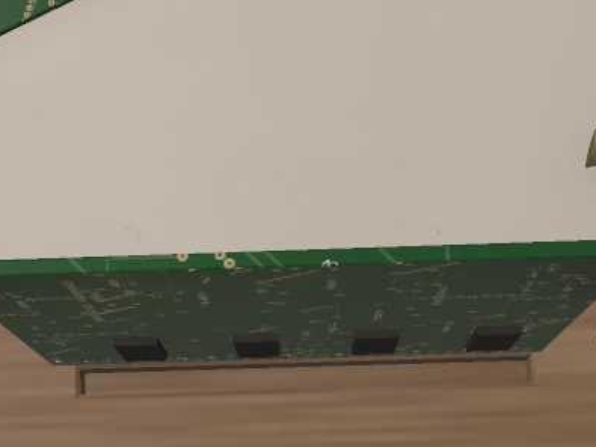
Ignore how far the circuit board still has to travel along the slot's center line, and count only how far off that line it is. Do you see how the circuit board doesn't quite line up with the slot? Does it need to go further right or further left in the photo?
It needs to go further right.
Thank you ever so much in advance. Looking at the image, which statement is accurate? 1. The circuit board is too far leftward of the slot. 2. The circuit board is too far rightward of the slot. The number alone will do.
1
